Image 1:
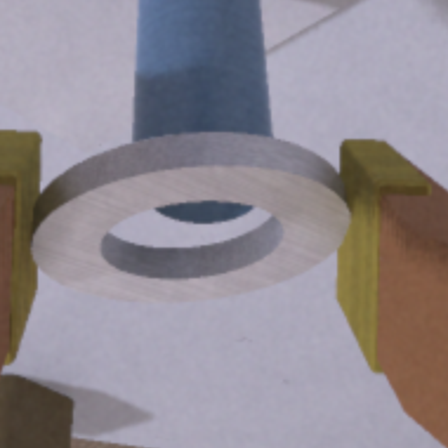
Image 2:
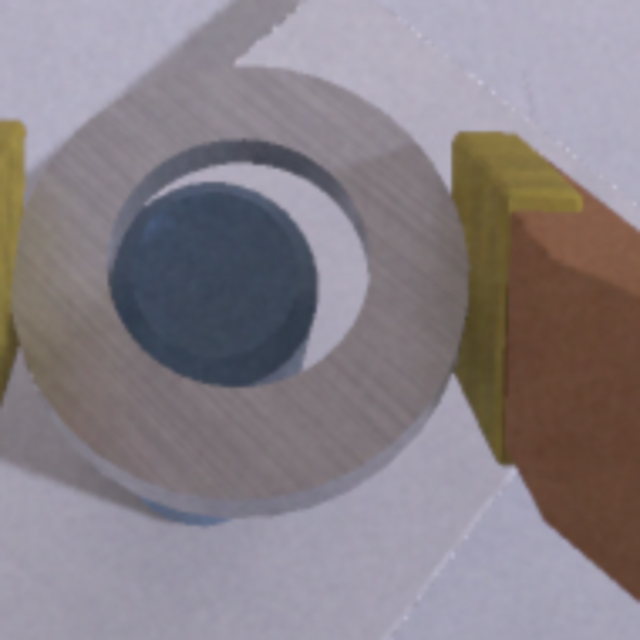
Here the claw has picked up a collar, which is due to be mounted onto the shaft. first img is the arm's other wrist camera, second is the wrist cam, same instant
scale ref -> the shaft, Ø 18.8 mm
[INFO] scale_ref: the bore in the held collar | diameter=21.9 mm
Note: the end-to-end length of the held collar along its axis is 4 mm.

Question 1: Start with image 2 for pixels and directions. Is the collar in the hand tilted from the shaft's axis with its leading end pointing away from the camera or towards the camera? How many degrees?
4.1 deg towards
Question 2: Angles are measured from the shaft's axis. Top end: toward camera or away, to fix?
toward
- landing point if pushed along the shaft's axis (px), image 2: (237, 292)
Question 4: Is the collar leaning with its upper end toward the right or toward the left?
Its upper end is leaning toward the left.
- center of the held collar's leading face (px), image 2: (239, 277)
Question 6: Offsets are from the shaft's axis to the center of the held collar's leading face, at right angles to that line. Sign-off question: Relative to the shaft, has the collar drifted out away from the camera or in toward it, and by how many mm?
In toward the camera, 1.7 mm
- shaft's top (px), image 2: (215, 271)
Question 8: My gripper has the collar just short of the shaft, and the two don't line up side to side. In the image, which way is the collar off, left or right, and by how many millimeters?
Right, 2.2 mm
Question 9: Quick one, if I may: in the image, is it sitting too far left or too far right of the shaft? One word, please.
right
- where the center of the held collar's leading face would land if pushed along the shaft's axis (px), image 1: (188, 185)
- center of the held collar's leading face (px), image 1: (188, 210)
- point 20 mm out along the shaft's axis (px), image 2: (224, 165)
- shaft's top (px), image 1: (203, 193)
